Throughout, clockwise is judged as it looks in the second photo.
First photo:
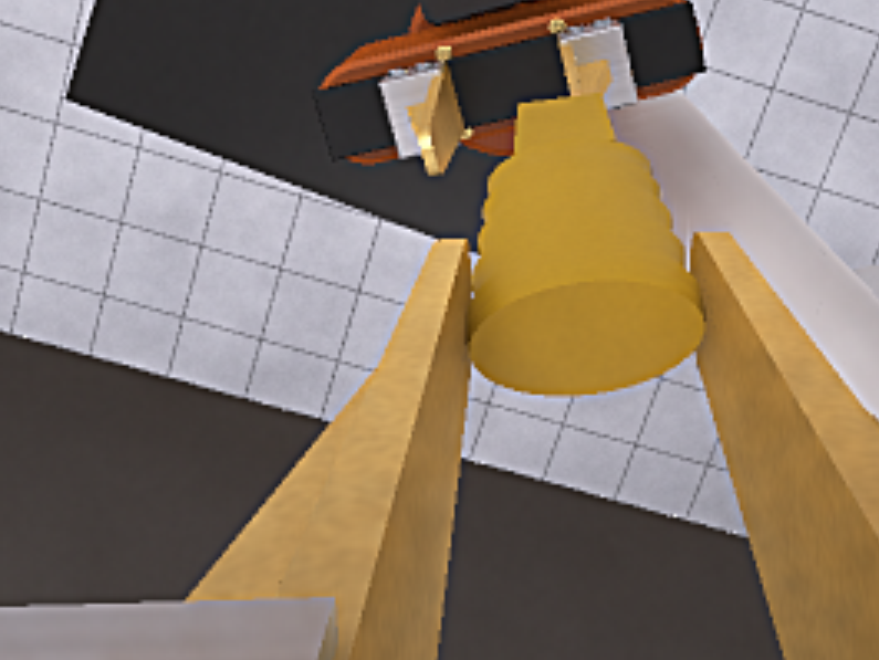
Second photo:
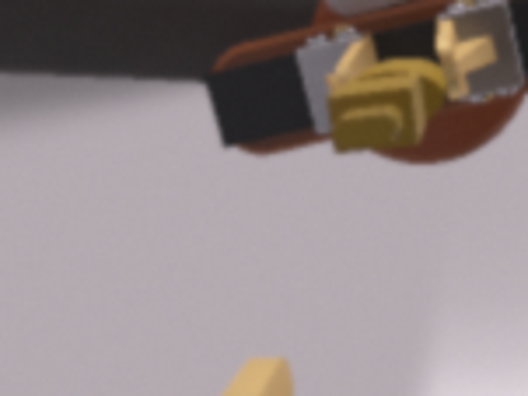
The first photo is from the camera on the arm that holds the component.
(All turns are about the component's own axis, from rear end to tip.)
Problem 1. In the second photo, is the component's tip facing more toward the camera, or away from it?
toward
